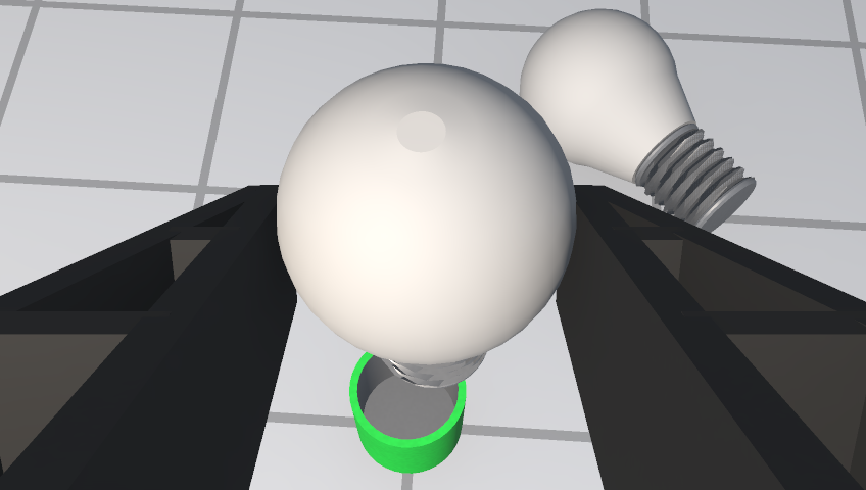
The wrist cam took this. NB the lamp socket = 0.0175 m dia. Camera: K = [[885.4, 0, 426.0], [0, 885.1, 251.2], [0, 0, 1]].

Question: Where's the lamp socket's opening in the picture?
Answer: [407, 389]
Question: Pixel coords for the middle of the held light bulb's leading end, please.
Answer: [433, 336]
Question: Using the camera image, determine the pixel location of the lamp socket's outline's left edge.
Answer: [357, 390]
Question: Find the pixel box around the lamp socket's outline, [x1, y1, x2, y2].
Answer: [357, 342, 458, 439]
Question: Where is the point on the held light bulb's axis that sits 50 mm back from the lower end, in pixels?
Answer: [422, 148]
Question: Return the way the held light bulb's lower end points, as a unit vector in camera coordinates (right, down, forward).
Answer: [0.03, 0.45, 0.89]
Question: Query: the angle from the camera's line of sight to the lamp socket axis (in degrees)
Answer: 18 degrees
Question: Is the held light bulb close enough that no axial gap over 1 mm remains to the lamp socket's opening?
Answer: No
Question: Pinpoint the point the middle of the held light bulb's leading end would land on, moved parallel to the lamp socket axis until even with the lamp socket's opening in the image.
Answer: [432, 388]
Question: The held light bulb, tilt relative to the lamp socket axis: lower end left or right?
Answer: Right
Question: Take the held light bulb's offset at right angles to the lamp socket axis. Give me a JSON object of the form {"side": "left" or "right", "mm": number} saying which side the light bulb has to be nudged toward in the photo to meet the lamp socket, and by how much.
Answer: {"side": "left", "mm": 4.3}
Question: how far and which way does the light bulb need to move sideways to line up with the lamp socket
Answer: 4.3 mm left
